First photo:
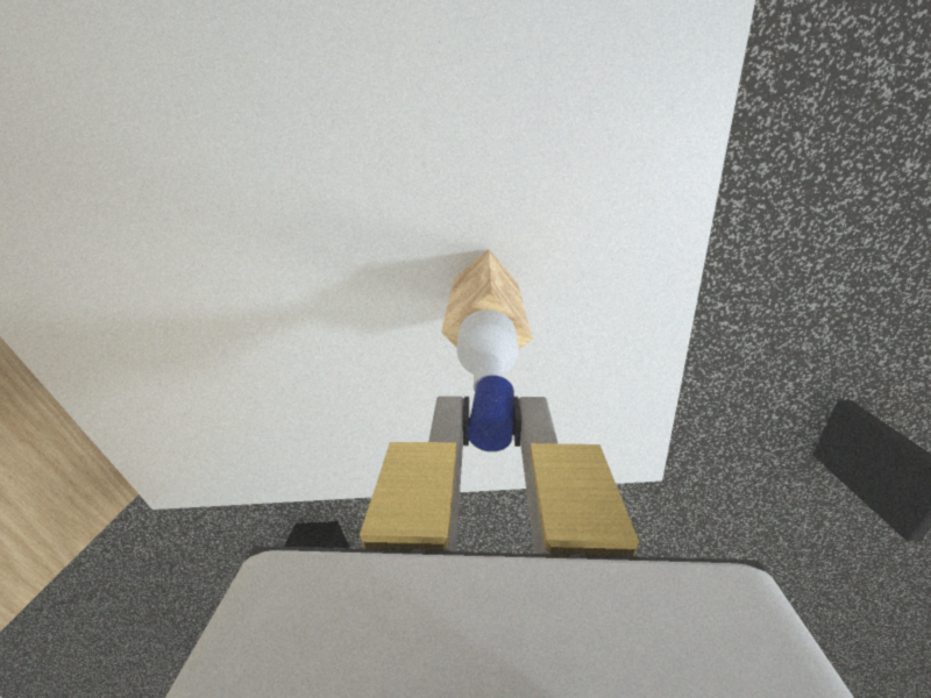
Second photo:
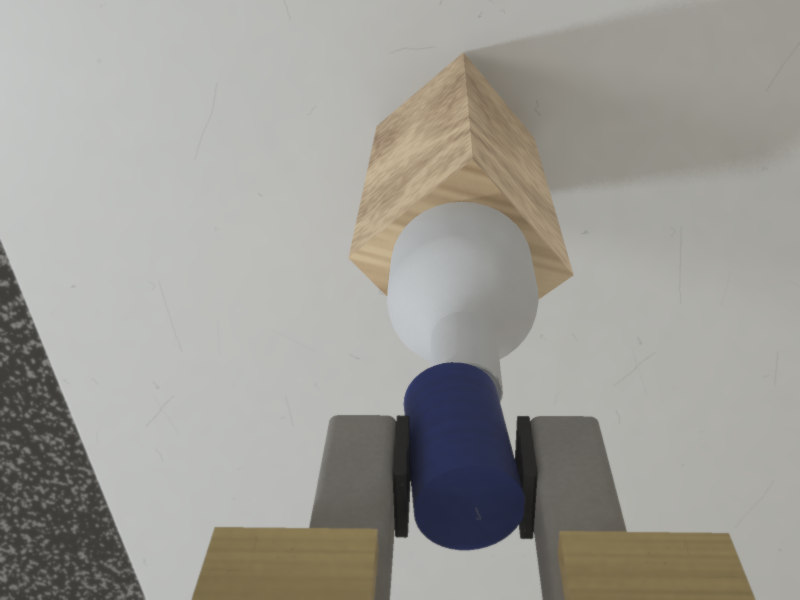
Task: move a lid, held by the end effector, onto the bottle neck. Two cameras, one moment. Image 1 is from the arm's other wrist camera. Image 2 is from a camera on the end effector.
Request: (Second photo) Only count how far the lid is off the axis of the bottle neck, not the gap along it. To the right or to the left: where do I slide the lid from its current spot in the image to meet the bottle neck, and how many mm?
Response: To the right, 3 mm

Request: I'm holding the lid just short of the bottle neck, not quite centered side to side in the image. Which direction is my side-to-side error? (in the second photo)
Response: Leftward.

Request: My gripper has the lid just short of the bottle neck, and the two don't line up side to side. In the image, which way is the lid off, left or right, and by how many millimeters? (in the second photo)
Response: Left, 3 mm

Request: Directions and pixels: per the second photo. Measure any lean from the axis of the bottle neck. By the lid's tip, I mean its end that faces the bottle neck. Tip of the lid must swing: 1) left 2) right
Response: 2

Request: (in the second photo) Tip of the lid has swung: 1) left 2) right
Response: 1
